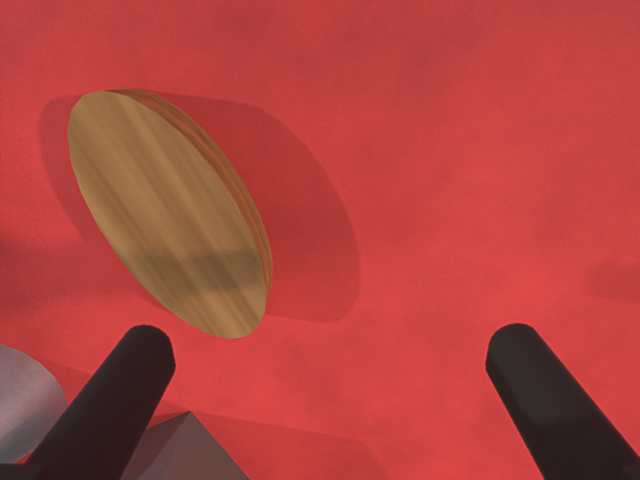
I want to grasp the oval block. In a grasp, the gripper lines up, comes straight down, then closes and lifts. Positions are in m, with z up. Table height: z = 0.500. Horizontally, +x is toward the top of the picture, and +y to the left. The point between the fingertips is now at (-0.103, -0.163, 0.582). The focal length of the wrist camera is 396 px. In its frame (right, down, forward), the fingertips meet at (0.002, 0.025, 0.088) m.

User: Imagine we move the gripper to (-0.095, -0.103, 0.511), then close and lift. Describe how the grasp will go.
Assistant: It's held firmly, and lifts cleanly.

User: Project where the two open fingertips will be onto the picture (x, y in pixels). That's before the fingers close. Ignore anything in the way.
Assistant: (81, 216) and (260, 214)
